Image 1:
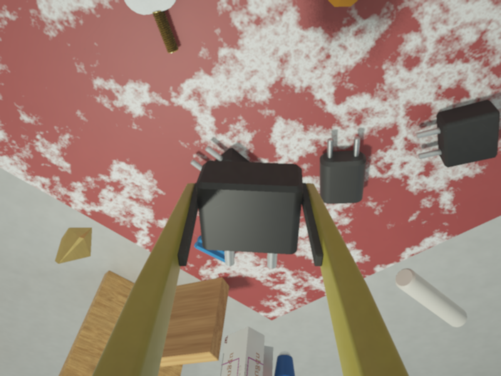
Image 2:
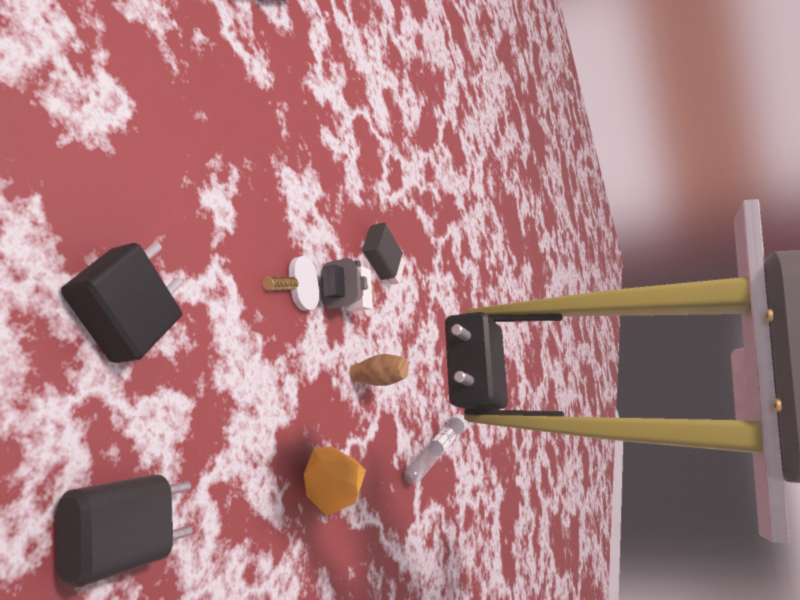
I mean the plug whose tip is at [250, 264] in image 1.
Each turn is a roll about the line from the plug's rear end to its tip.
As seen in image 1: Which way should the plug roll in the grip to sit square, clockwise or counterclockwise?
Counterclockwise
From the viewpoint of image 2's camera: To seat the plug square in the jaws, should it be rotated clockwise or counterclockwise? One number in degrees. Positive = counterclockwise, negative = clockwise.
-5
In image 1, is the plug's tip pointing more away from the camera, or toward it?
Away
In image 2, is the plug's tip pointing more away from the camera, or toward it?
Toward
